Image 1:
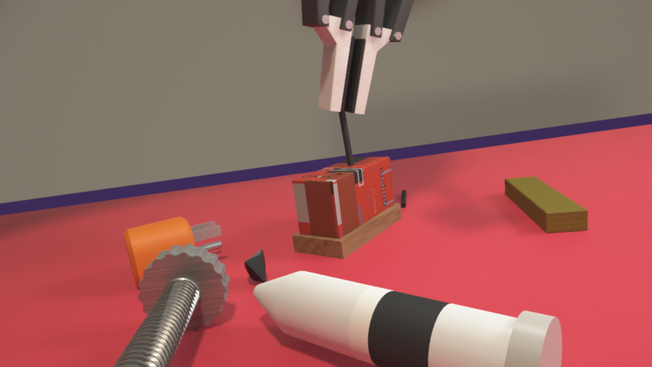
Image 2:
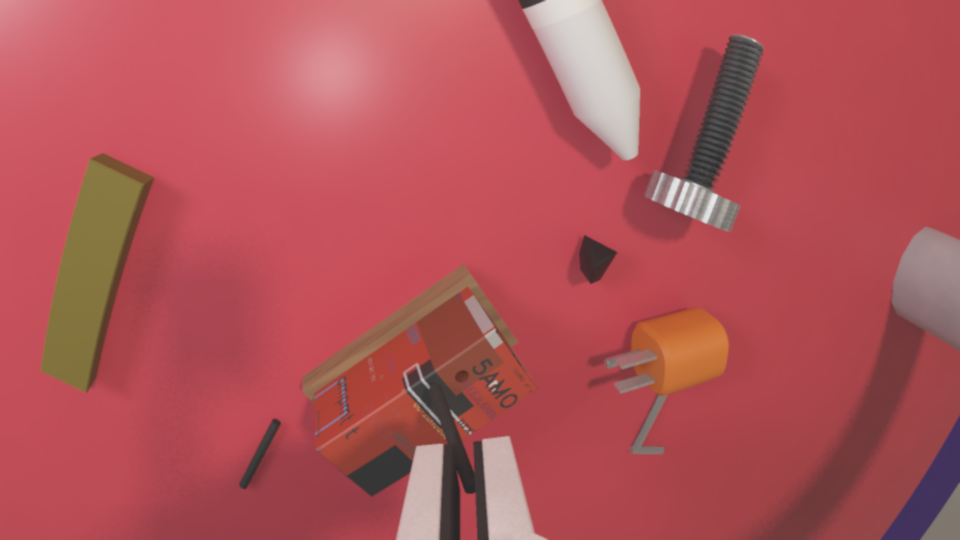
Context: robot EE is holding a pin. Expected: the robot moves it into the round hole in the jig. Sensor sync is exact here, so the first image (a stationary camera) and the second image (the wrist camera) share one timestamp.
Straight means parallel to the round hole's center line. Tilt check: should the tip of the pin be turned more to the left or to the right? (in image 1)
left
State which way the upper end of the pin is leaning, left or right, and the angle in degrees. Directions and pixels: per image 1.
Left, 3 degrees
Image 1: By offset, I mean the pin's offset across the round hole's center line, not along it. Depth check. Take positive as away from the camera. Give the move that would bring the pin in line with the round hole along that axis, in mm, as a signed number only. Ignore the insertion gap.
-4.6
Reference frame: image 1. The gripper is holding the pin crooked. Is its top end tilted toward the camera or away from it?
away
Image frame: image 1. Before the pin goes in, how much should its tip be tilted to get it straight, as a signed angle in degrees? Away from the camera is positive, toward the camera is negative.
+5°
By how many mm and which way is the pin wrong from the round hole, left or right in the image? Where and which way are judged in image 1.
8.3 mm right
